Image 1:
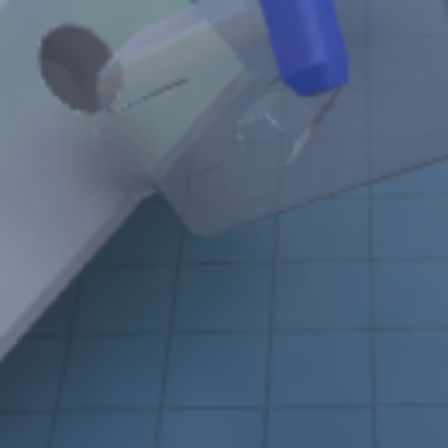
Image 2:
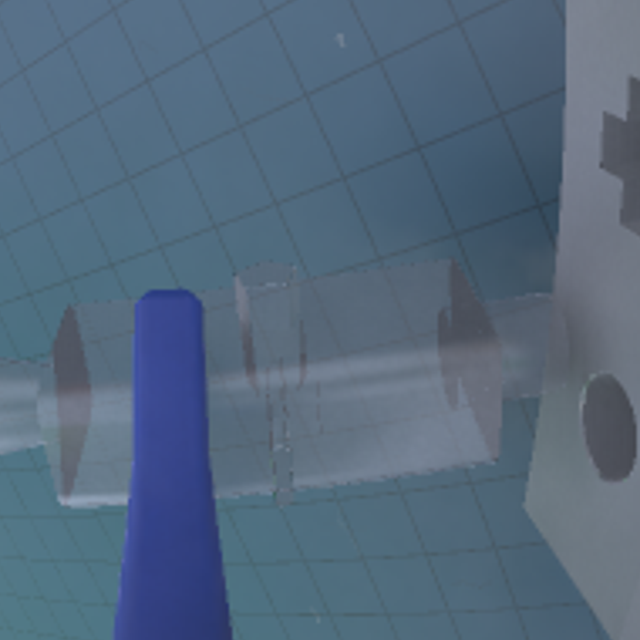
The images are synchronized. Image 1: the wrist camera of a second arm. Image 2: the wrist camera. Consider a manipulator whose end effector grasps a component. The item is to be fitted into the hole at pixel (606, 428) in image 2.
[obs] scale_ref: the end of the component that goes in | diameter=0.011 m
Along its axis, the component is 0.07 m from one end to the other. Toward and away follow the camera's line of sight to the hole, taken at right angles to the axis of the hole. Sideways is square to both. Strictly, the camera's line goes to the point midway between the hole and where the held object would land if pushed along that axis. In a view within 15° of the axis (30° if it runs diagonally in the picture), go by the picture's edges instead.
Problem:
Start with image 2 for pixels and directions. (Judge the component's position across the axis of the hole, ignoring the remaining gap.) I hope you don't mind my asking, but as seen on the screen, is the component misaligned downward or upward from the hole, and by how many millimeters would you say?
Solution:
Upward, 10.4 mm

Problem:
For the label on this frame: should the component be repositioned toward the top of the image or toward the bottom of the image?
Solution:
Bottom

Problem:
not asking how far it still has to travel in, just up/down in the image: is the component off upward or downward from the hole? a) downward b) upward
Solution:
b

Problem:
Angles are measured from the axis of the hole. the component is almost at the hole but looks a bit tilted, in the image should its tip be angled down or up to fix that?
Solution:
its tip should be angled up.

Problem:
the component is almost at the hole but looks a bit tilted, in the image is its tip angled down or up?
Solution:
its tip is angled down.

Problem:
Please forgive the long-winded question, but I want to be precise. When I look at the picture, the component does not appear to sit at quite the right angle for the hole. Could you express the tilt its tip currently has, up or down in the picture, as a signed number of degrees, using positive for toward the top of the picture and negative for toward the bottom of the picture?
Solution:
-2°

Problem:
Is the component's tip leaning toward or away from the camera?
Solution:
It's leaning toward the camera.

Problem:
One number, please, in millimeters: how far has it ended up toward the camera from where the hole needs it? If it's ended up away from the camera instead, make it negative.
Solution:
-5.9 mm

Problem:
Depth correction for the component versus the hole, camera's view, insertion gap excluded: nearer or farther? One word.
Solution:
nearer

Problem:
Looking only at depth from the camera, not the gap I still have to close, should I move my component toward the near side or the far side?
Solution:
Toward the near side.
